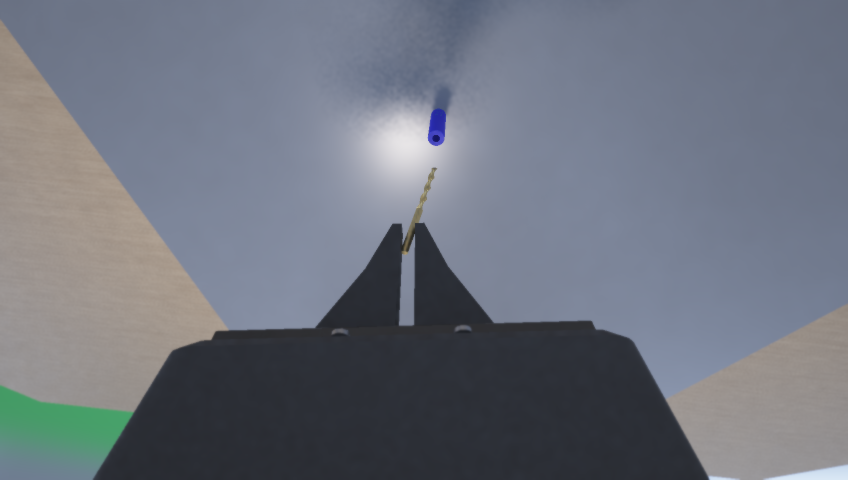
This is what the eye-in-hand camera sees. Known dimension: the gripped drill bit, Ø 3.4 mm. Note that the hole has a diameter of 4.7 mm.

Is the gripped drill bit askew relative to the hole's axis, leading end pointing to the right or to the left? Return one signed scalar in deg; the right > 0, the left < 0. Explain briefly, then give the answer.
Leading end at [434, 168]
50 mm back along its center line: [409, 237]
If it were straight, that would be at [428, 232]
The difference has a component of 18.1 px to the left
At about 2.28 px/mm, that's 18.1 / 2.28 = 7.9 mm
Its rear end leans asin(7.9 / 50) = 9° that way, so its leading end points to the right
Final answer: 9

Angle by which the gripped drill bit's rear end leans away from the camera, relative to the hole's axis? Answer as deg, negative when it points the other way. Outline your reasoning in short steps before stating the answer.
If it were straight, the gripped drill bit would be seen about 33° from end-on
It's seen about 39° from end-on
Its rear end leans 39 - 33 = 6° further from the camera, so its leading end points nearer to the camera
Final answer: 6

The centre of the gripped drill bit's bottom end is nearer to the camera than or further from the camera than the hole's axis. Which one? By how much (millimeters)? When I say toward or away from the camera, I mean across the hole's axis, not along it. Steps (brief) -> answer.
Leading end at [434, 168], hole at [436, 138]
Gap along the axis ≈ 29.8 mm
Pushed straight in, it lands at [437, 141]
Its miss has a component of 3.2 px further from the camera
Scale that way ≈ 1.53 px/mm
Offset = 3.2 / 1.53 = 2.1 mm
Final answer: 2.1 mm further
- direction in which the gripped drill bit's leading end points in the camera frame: [0.24, -0.75, 0.62]
